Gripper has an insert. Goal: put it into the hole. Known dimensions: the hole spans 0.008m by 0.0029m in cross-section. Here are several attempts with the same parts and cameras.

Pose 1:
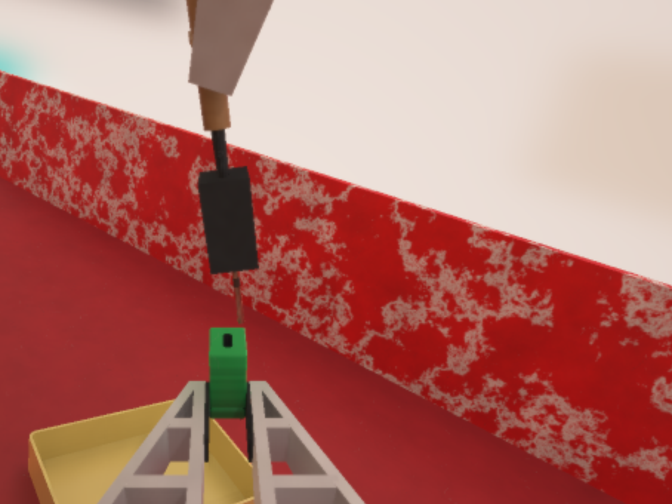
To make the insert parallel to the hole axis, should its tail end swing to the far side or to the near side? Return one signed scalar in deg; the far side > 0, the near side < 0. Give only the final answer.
-1
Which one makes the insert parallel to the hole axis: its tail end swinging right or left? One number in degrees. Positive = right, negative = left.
+7
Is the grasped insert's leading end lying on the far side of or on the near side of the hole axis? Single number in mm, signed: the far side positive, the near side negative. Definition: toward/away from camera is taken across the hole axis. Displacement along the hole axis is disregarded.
-0.7
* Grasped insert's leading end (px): (241, 318)
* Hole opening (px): (227, 340)
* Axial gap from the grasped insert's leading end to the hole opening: 8.0 mm

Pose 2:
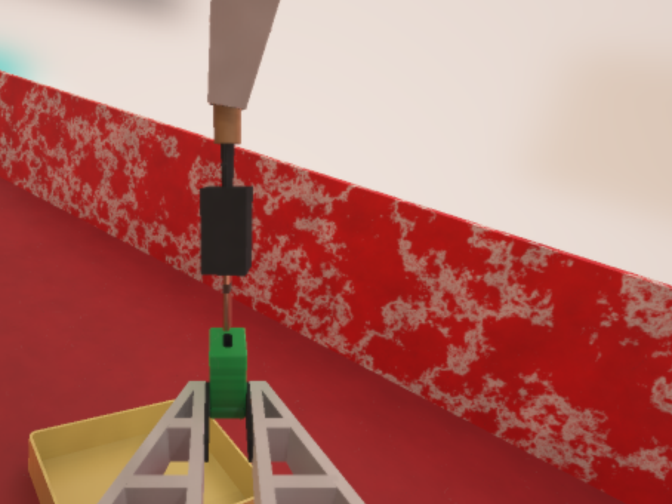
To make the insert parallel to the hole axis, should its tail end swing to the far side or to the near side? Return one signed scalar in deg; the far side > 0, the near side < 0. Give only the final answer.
-12
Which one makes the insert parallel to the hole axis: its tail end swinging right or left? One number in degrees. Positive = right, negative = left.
0
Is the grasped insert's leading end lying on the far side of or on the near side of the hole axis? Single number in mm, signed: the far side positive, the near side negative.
+3.3
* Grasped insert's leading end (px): (227, 327)
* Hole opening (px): (227, 340)
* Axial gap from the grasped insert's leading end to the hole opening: 2.4 mm

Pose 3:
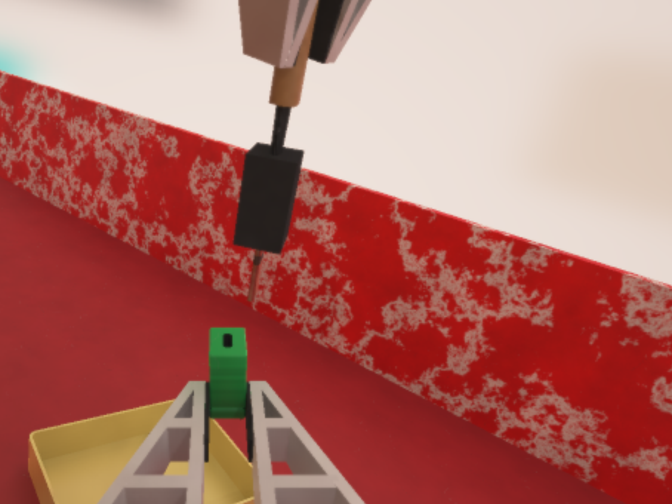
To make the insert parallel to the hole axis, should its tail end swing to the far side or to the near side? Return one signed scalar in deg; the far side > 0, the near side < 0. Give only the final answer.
+2
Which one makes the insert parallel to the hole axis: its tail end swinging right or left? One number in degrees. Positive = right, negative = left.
-6
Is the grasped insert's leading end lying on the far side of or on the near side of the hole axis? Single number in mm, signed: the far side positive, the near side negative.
+3.1
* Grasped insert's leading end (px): (251, 296)
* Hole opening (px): (227, 340)
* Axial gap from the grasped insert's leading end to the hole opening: 13.4 mm

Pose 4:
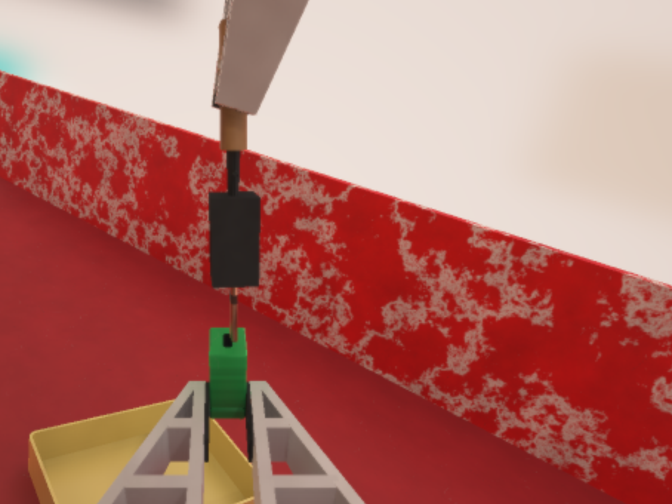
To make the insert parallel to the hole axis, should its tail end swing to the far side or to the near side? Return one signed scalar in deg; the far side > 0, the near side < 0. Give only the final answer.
-8
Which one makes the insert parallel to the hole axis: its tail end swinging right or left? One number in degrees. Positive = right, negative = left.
+1
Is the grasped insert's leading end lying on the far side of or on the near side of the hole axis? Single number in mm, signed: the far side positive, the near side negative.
-1.1
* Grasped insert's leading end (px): (233, 337)
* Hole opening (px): (227, 340)
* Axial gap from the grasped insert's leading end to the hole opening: 1.7 mm

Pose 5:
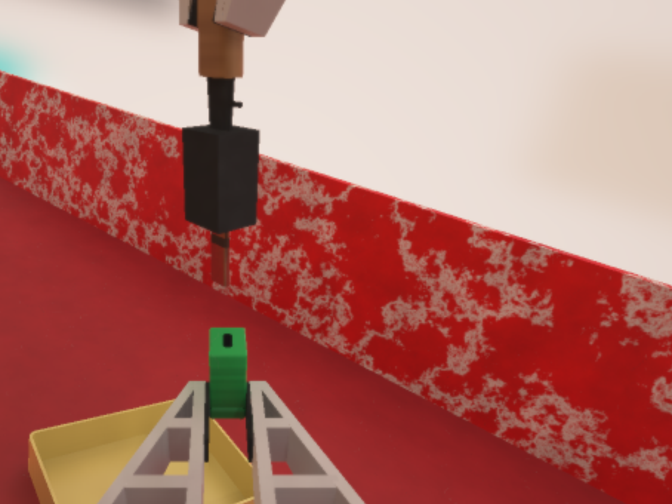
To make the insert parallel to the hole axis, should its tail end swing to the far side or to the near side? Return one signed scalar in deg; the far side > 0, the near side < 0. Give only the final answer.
0
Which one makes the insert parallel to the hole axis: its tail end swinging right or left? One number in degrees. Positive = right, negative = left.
0
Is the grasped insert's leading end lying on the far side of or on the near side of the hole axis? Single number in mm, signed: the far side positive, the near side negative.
+0.8
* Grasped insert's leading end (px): (220, 282)
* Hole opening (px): (227, 340)
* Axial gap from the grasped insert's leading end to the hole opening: 18.6 mm

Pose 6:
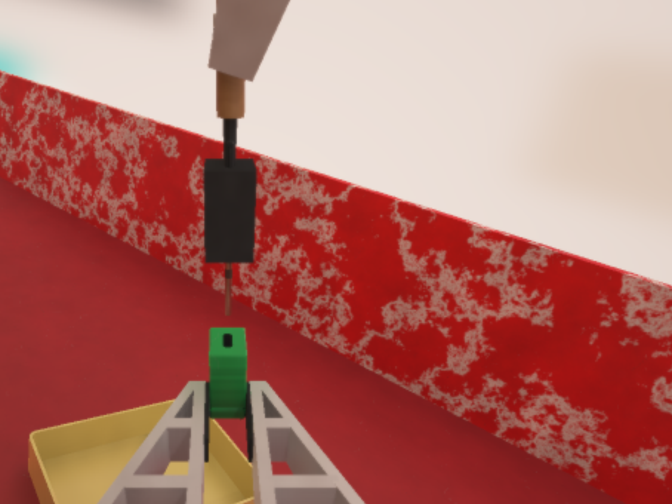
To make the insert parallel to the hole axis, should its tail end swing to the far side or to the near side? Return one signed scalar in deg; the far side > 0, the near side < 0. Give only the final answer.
0
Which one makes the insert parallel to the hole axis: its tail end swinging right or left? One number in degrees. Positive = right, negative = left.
0
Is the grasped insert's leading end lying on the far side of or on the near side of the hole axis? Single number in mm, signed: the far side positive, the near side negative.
0.0
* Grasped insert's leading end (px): (228, 310)
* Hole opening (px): (227, 340)
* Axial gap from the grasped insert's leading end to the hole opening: 10.2 mm

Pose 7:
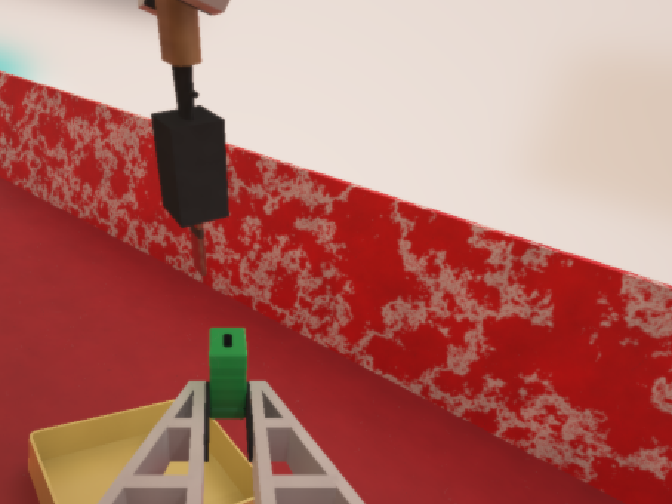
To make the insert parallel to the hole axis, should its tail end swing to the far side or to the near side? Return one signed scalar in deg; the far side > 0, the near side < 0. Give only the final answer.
+8
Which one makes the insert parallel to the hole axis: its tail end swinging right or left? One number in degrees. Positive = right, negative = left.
+3
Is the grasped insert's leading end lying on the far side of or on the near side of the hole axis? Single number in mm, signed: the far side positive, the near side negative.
+0.3
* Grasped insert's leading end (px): (200, 269)
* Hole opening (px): (227, 340)
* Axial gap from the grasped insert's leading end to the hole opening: 22.7 mm
